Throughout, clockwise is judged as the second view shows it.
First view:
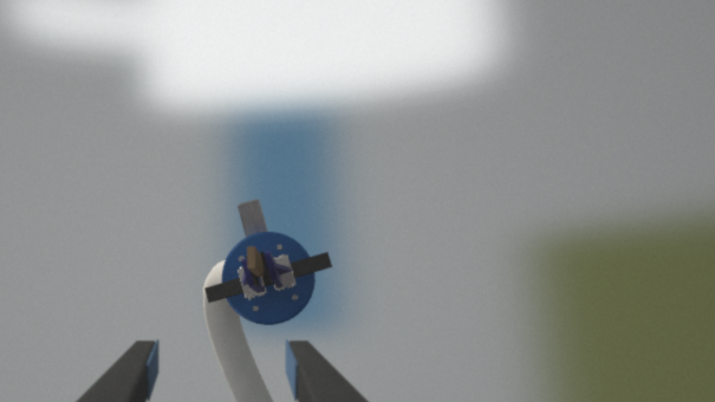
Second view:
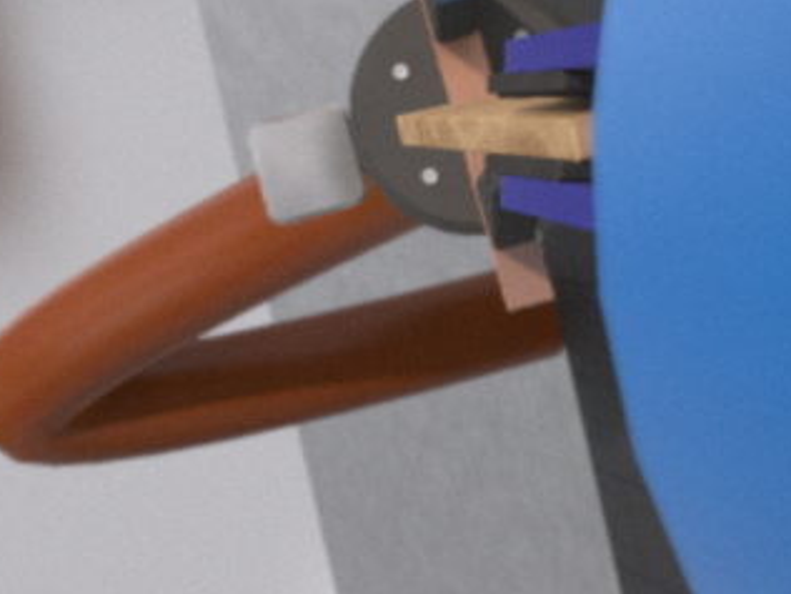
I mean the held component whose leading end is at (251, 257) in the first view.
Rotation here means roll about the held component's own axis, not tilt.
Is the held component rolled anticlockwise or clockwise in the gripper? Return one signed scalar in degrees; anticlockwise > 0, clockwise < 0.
+14
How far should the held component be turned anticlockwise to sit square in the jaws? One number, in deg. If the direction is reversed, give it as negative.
-14
